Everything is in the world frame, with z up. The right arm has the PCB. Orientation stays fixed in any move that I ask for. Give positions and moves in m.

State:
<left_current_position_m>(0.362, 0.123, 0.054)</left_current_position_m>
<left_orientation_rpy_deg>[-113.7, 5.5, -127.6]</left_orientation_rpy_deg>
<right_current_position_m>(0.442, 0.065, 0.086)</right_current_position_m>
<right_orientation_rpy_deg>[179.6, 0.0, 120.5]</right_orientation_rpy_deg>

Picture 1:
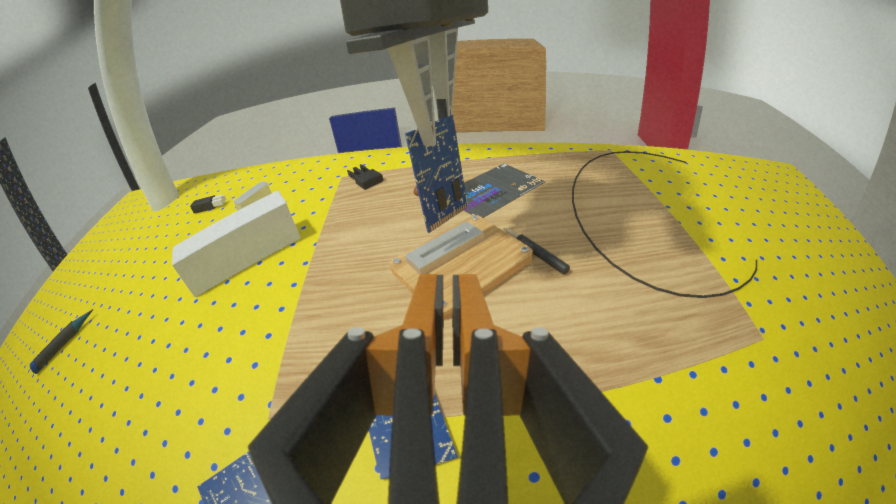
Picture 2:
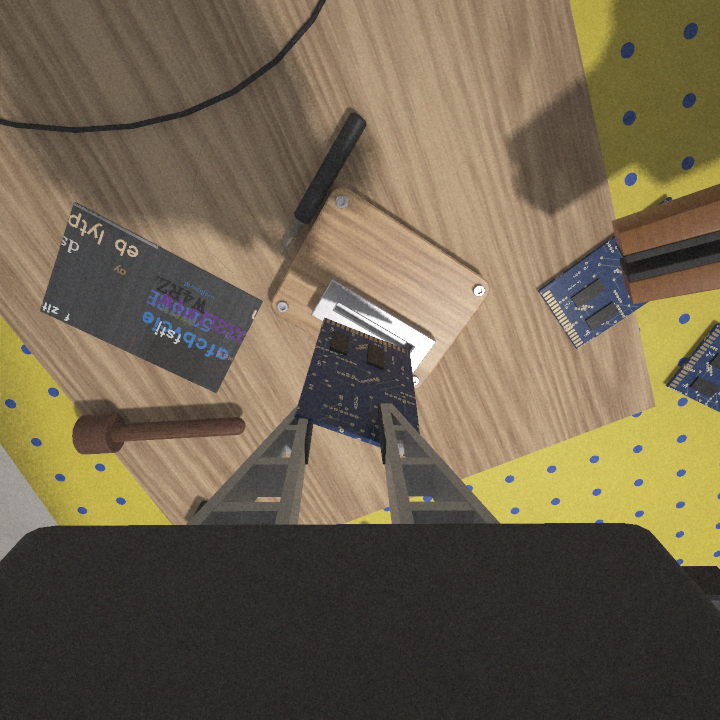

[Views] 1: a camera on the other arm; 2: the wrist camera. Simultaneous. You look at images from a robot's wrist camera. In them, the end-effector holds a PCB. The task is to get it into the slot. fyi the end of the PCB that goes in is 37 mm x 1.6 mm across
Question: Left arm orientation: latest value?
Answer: [-113.7, 5.5, -127.6]

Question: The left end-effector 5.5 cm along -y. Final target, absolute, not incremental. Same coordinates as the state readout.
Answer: (0.362, 0.068, 0.054)

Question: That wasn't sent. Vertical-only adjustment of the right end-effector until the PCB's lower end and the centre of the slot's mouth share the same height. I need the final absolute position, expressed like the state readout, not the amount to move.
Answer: (0.442, 0.065, 0.069)
